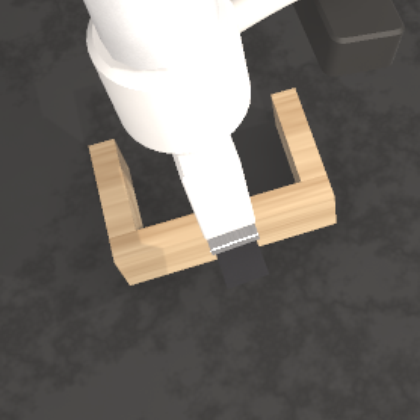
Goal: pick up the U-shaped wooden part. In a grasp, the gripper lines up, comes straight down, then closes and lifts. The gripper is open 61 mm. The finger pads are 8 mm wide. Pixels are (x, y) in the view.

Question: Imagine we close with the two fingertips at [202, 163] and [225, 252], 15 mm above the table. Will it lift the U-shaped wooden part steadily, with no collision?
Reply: Yes
